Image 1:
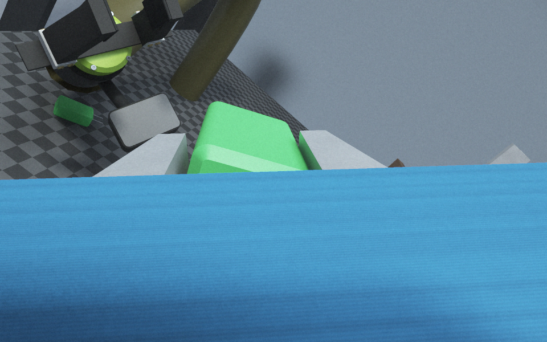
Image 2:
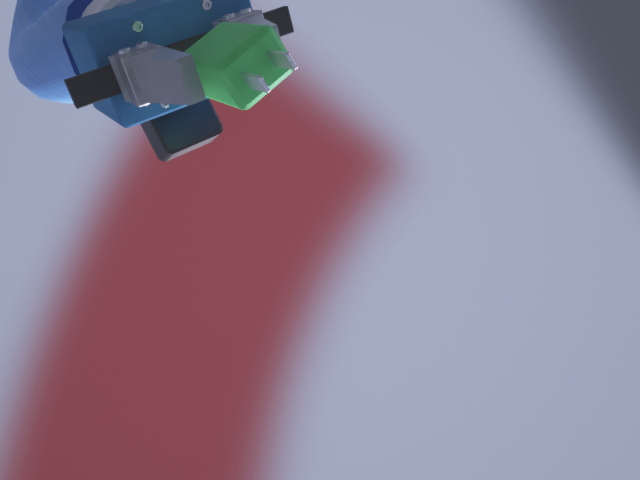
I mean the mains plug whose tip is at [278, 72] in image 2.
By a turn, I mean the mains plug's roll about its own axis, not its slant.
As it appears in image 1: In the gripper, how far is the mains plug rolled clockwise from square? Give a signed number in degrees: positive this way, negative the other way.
+19
